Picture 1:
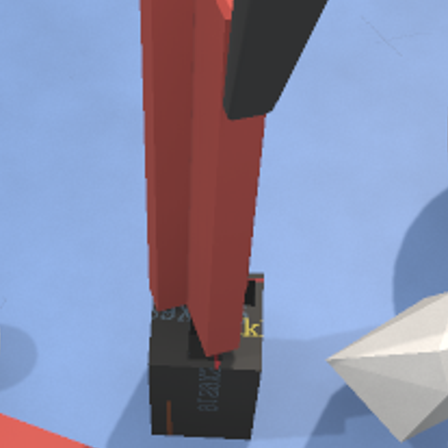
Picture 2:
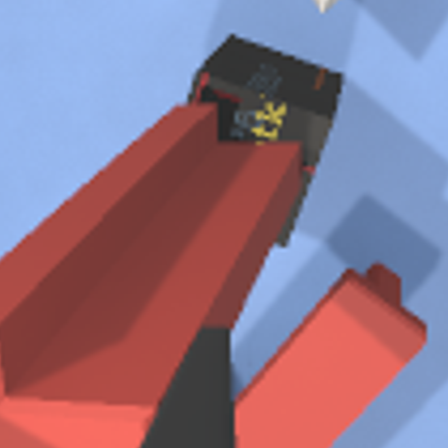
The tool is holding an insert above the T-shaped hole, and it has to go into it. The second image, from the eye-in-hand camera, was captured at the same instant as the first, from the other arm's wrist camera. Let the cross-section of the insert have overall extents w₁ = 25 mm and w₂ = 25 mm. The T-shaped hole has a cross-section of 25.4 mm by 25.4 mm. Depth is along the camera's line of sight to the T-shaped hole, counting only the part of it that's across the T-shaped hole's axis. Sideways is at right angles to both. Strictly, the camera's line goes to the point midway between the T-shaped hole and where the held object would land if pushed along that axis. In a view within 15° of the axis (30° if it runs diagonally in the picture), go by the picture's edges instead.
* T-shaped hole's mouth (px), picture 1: (207, 317)
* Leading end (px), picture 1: (207, 316)
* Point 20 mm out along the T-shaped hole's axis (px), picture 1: (209, 277)
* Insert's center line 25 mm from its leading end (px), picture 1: (210, 260)
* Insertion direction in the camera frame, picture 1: [0.02, 0.46, 0.89]
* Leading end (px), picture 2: (241, 162)
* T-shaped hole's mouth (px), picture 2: (241, 161)
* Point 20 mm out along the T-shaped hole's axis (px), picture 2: (227, 191)
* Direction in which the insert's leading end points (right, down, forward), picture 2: [0.09, -0.37, 0.93]
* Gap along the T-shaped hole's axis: 1 mm
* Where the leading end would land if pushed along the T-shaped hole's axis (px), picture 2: (242, 161)
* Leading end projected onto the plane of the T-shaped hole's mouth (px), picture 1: (207, 317)
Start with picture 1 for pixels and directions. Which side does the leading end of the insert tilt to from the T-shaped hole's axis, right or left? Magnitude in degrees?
0 degrees
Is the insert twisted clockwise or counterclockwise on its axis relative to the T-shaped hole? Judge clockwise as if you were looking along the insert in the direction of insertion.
Counterclockwise
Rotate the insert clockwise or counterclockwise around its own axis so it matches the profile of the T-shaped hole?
Clockwise
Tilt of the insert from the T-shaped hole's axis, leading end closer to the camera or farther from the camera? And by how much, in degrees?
3 degrees closer
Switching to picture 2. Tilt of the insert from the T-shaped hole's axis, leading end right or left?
Right
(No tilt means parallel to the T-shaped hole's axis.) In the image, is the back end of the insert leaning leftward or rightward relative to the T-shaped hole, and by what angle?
Leftward, 3°
